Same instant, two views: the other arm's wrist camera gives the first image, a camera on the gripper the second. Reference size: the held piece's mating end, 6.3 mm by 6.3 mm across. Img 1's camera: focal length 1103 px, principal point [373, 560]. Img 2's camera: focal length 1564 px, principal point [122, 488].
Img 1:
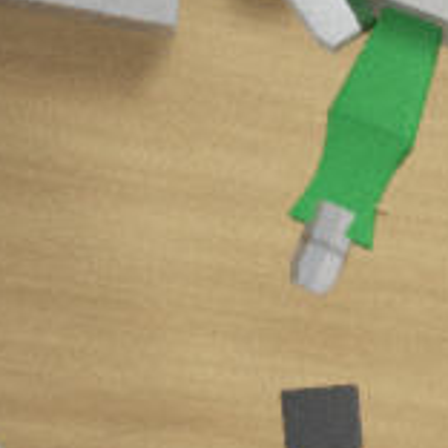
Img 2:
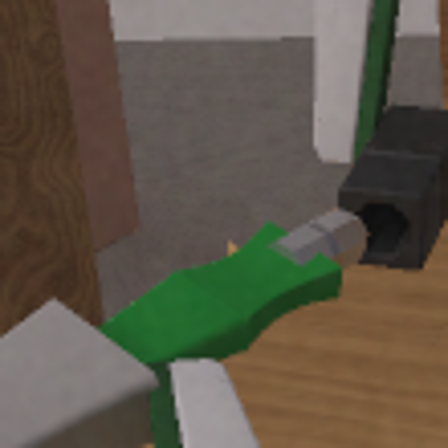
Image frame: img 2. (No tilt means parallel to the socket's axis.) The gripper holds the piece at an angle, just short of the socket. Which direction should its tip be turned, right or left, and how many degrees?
Left, 24 degrees
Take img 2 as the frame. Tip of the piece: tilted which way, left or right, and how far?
24° to the right
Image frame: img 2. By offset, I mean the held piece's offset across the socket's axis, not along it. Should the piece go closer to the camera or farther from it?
Farther
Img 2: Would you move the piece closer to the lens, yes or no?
No
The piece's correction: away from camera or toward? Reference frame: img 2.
Away from the camera.
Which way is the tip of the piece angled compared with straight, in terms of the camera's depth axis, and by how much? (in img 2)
Toward the camera, 13°
